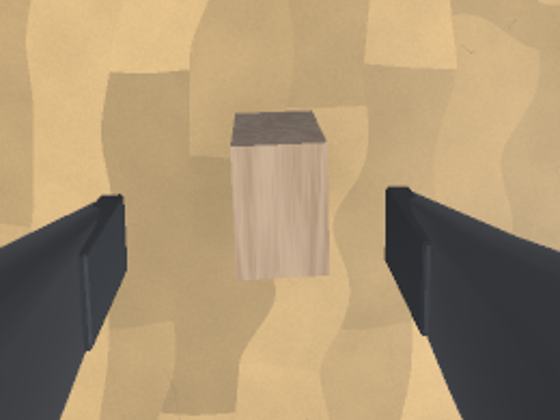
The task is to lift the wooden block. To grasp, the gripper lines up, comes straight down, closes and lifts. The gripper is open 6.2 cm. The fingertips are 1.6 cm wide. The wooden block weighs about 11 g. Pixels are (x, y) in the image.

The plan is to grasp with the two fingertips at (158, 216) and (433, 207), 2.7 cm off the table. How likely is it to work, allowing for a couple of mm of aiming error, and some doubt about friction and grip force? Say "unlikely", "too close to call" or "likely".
too close to call
